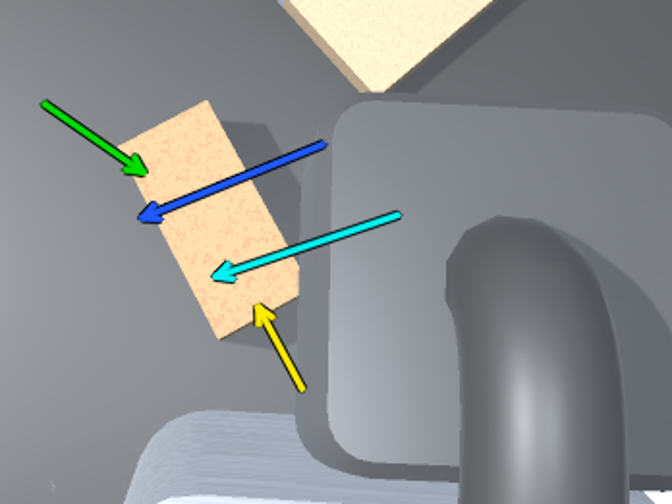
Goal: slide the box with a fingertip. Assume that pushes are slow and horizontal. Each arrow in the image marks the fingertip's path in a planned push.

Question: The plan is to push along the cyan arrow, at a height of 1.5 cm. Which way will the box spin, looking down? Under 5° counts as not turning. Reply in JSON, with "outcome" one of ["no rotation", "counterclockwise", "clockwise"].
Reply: {"outcome": "clockwise"}

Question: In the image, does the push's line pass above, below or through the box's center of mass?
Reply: Below it

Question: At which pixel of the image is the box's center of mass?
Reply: [213, 222]

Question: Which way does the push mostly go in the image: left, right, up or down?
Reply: left

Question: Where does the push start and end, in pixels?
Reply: From [397, 215] to [216, 276]
